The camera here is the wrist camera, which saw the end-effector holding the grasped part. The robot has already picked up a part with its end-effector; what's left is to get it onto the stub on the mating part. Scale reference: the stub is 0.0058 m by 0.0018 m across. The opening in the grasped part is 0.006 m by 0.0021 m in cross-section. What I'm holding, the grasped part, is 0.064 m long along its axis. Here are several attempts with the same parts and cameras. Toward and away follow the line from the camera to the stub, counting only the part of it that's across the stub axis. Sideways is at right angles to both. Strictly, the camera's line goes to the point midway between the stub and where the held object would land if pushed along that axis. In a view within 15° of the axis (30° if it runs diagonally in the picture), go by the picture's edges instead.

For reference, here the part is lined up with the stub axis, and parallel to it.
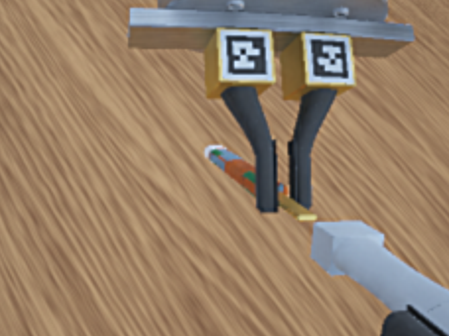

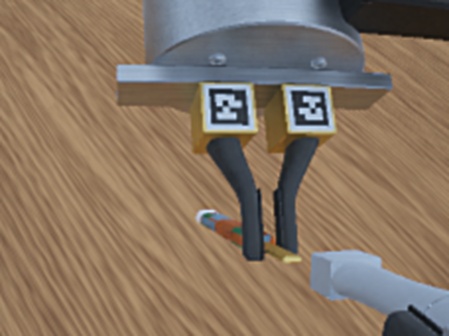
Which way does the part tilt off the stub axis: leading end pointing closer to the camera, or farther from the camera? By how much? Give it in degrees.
0.0 degrees
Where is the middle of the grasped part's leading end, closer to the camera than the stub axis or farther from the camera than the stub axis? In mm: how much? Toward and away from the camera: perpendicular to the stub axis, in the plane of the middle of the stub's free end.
Farther, 3.1 mm
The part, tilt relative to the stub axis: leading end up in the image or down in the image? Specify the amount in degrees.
0.0 degrees
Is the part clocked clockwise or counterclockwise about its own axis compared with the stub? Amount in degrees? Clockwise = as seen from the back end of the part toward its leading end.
0.0 degrees
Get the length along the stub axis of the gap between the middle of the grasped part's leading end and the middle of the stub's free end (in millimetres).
19.2 mm

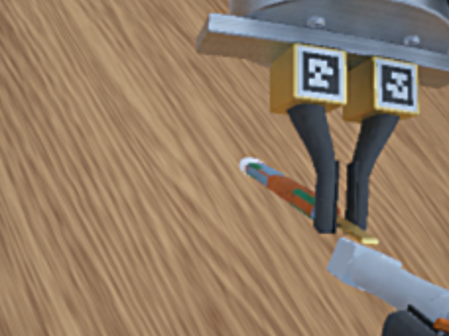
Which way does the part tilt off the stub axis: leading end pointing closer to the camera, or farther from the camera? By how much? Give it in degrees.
Farther, 9.3 degrees
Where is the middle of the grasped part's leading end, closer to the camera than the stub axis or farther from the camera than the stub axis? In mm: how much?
Closer, 9.9 mm
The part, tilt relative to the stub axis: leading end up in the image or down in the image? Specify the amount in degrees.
Down, 3.4 degrees
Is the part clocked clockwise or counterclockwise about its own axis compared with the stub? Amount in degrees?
Clockwise, 16.1 degrees
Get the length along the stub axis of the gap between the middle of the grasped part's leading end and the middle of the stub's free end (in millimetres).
13.2 mm

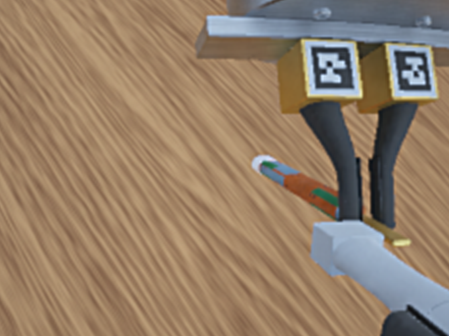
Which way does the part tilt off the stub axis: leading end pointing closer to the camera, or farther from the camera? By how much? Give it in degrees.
0.0 degrees
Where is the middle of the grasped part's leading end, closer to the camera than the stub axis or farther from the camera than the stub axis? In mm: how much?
Closer, 19.9 mm
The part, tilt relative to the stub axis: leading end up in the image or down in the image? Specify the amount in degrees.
0.0 degrees
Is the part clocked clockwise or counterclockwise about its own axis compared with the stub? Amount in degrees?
Clockwise, 1.1 degrees
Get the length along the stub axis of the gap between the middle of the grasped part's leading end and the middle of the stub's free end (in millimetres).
2.1 mm

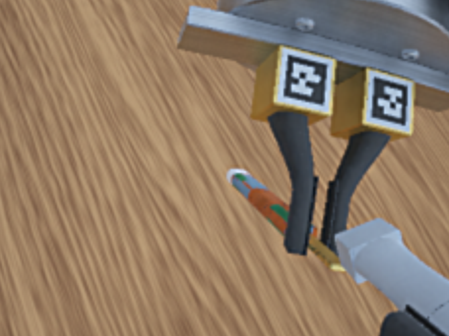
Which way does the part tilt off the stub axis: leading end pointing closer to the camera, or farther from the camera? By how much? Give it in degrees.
Farther, 4.6 degrees
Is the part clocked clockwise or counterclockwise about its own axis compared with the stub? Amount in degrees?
Counterclockwise, 30.8 degrees
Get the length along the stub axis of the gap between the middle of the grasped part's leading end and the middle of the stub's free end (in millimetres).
2.4 mm

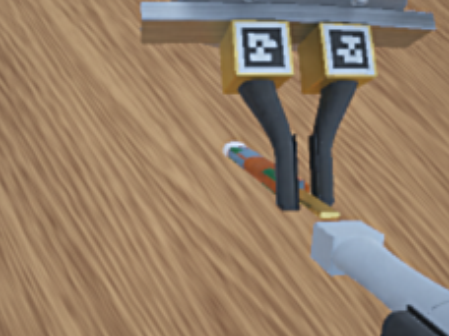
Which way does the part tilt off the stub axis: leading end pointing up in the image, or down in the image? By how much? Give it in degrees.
Up, 0.1 degrees
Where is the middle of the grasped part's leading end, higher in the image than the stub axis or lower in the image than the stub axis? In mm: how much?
Lower, 2.4 mm
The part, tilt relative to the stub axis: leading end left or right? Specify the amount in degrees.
Left, 2.2 degrees
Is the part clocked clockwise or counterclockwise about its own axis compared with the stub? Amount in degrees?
Clockwise, 1.4 degrees
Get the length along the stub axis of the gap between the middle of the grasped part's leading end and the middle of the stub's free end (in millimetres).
12.1 mm

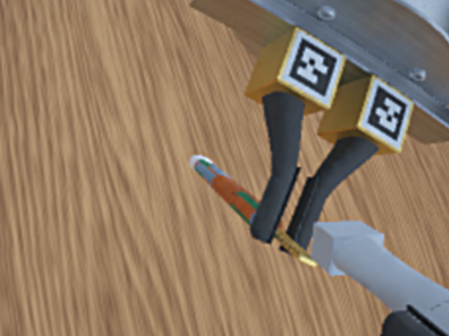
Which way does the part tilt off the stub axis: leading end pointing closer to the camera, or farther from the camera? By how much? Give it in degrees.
Farther, 2.2 degrees
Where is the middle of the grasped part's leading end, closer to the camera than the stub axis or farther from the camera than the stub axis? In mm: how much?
Farther, 1.9 mm
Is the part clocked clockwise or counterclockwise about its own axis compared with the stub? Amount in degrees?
Counterclockwise, 25.9 degrees
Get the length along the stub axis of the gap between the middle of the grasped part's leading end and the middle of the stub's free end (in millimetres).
0.4 mm
